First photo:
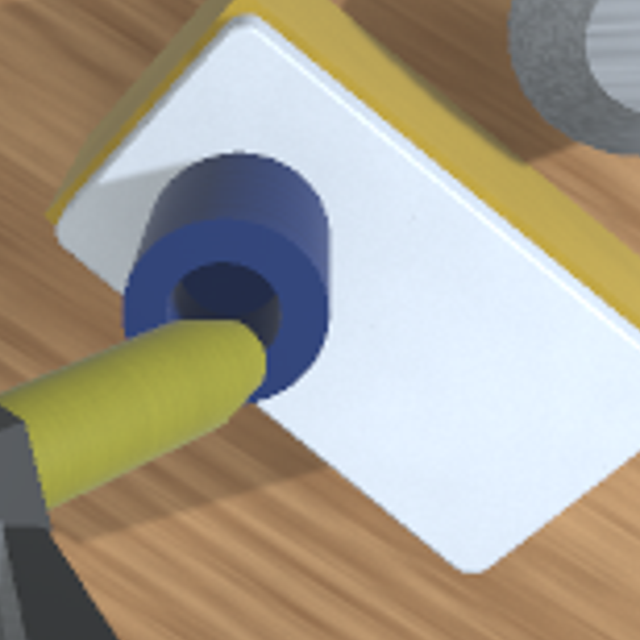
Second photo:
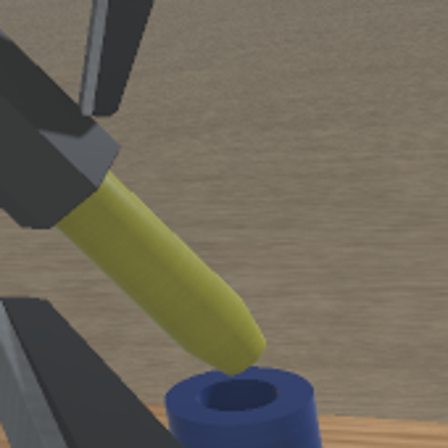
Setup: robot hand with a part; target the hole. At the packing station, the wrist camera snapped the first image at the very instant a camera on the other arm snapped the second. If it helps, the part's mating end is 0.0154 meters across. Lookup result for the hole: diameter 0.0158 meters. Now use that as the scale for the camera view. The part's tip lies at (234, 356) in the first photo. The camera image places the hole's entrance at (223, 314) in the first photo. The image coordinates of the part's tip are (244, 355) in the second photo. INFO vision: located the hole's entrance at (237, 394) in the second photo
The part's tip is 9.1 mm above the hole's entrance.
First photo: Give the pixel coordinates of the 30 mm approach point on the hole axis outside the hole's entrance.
(208, 403)
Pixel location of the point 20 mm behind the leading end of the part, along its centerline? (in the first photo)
(137, 400)
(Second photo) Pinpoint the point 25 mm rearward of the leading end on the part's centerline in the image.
(156, 271)
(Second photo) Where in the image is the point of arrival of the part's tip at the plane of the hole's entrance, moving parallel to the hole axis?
(251, 397)
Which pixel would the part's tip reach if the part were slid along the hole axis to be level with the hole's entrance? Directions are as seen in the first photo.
(237, 331)
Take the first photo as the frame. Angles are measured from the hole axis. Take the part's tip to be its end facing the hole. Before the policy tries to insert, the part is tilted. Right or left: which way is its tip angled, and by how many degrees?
Right, 34 degrees
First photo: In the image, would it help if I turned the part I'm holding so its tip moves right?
No
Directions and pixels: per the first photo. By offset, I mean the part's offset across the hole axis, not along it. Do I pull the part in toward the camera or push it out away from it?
Pull it in toward the camera, 2.3 mm.
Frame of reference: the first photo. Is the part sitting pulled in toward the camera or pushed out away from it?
Pushed out away from the camera, 2.3 mm.
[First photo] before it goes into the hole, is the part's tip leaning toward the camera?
yes
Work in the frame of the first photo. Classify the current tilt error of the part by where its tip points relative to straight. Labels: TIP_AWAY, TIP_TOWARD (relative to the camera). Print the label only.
TIP_TOWARD
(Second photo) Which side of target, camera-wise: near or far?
Near.
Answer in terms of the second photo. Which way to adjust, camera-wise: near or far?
Far.
